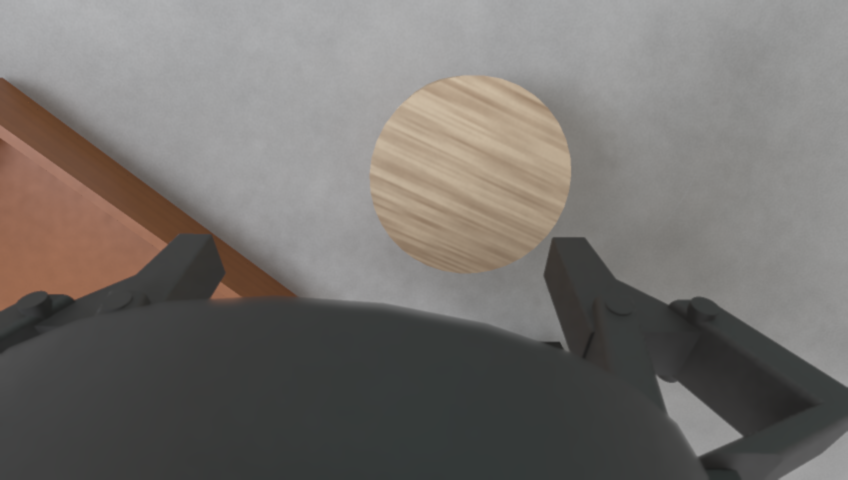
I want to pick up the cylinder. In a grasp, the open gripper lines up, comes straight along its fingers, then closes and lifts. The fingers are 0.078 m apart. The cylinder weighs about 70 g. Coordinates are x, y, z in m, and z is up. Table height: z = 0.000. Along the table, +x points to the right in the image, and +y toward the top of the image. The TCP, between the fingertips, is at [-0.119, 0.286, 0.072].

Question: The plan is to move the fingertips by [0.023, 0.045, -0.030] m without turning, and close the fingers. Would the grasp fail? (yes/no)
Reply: yes

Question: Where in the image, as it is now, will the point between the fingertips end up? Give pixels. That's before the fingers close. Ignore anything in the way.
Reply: [474, 55]
